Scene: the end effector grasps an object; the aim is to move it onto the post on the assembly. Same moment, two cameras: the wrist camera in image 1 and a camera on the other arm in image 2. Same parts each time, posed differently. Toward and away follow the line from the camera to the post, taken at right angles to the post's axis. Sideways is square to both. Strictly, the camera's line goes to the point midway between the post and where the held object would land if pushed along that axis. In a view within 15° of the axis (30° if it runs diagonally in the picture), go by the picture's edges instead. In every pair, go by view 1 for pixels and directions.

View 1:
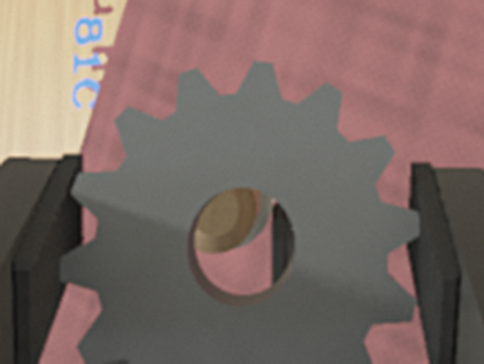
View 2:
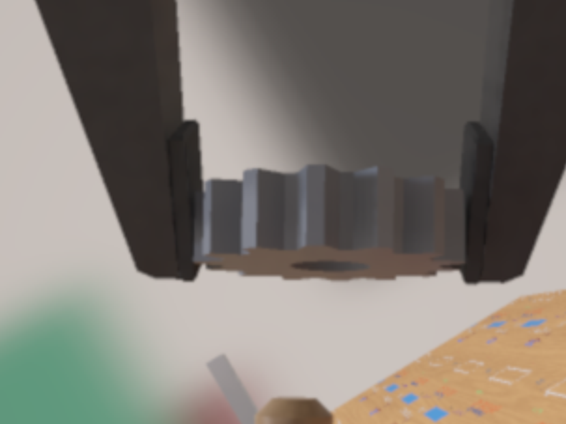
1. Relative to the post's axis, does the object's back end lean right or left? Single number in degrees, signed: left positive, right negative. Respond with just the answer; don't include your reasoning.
0
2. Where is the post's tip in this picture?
x=214, y=210
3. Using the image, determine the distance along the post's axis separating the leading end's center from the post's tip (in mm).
13.6 mm

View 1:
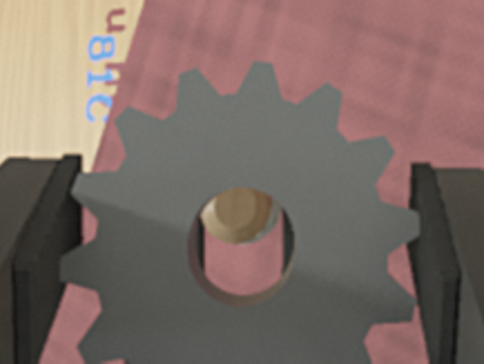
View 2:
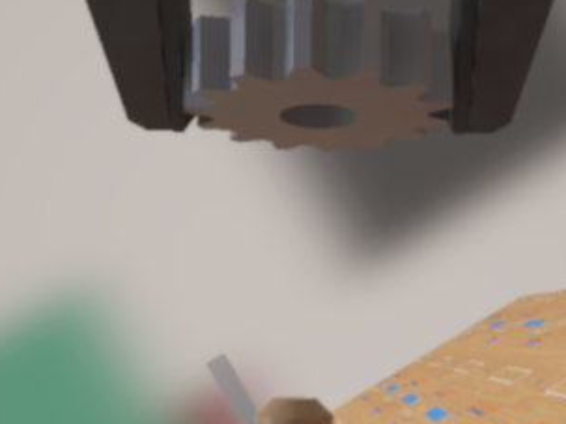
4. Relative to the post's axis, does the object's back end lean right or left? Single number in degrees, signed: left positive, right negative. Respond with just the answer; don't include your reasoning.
0
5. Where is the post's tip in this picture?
x=234, y=206
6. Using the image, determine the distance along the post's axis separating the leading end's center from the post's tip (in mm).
29.2 mm

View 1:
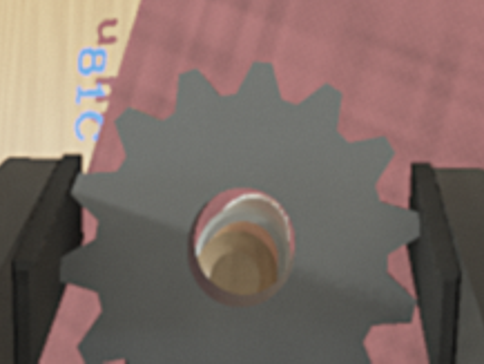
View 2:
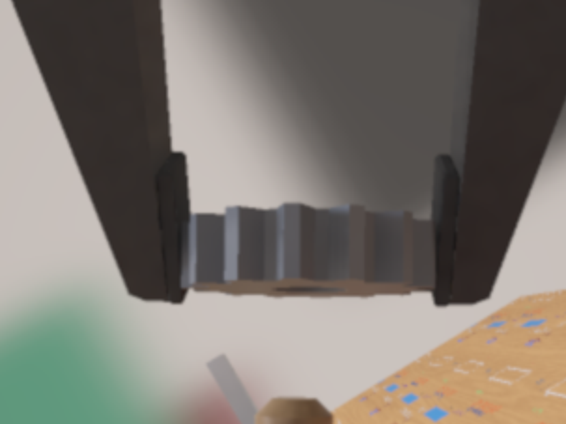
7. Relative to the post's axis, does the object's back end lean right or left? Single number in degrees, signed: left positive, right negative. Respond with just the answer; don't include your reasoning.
0
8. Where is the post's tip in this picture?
x=234, y=279
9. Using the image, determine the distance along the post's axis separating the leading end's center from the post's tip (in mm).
11.7 mm

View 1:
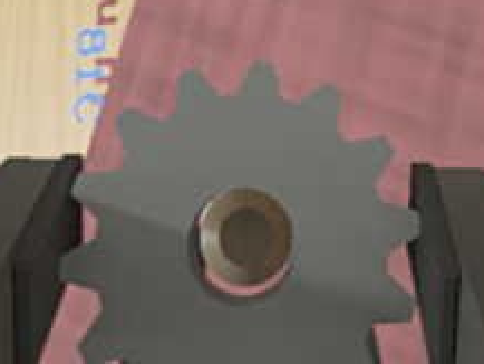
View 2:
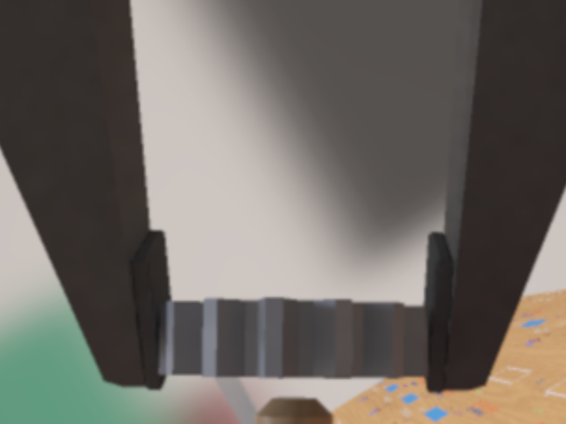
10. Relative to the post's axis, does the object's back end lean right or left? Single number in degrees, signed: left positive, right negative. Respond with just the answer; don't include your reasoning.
0
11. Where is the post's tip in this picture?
x=245, y=237
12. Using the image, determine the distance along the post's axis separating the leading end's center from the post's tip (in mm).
2.4 mm

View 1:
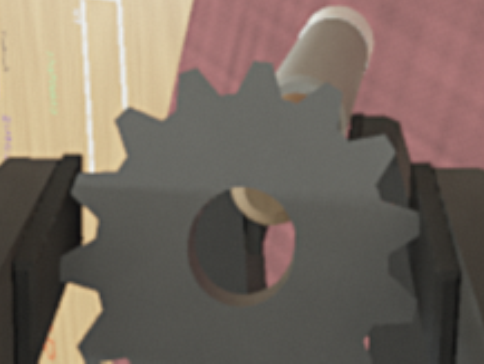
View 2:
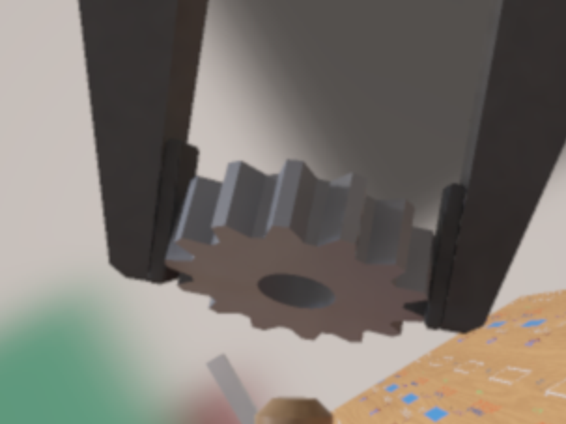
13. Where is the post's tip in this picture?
x=268, y=189
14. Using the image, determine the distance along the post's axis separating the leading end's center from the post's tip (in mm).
11.1 mm
